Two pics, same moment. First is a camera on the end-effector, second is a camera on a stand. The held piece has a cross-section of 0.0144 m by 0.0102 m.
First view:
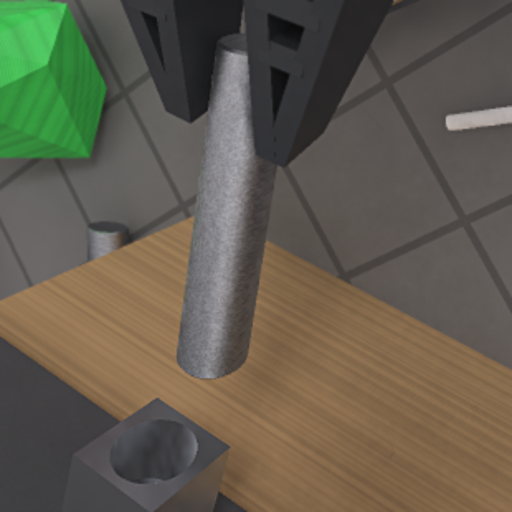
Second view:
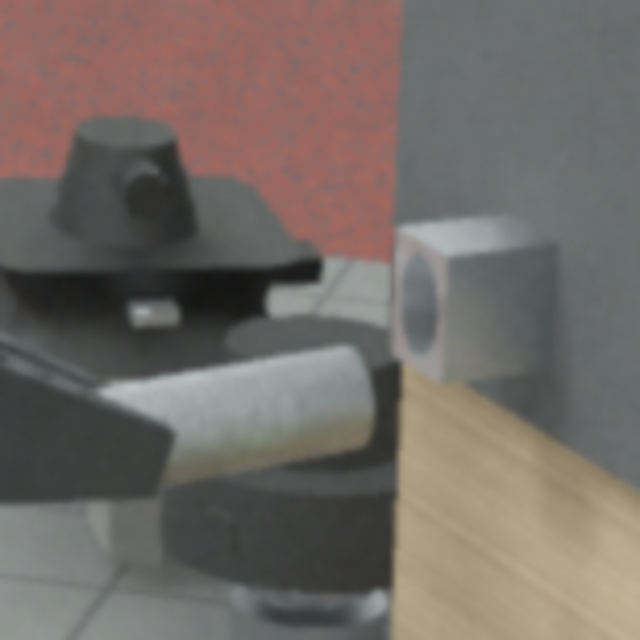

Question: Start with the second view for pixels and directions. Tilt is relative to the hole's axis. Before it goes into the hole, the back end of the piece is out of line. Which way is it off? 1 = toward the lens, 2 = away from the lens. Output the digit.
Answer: 1
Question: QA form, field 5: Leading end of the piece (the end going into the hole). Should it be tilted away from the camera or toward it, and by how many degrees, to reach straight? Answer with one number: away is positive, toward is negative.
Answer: -5.8°
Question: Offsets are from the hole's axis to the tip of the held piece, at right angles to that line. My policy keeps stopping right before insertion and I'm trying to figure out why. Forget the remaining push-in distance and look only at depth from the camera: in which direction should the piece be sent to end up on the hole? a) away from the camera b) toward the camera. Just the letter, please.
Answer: b
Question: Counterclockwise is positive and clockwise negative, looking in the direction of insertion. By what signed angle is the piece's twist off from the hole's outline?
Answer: +12.6°
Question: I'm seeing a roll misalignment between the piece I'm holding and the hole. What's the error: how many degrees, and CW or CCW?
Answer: 12.6° CCW
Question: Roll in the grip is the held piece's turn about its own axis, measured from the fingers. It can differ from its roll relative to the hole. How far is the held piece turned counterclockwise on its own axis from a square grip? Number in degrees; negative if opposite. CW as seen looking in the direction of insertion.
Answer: 13.0
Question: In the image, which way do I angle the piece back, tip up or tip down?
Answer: Tip down
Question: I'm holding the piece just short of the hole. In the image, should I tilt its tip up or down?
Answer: Down
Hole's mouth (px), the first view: (154,450)
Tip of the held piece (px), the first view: (212,355)
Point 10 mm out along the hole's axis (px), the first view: (168,393)
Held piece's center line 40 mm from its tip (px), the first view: (248,102)
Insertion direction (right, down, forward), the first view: [-0.22, 0.91, 0.34]
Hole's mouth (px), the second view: (419,305)
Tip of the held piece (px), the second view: (354,397)
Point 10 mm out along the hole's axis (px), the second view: (356,313)
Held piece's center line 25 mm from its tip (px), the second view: (204,424)
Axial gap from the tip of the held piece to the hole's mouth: 10 mm
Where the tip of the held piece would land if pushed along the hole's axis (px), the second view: (418,388)
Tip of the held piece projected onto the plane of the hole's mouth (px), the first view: (198,410)
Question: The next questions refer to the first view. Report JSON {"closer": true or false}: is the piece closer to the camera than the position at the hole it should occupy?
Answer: {"closer": false}
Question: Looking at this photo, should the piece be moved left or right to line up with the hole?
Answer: It should be moved left.
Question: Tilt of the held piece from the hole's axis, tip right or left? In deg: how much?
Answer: Right, 5.4°
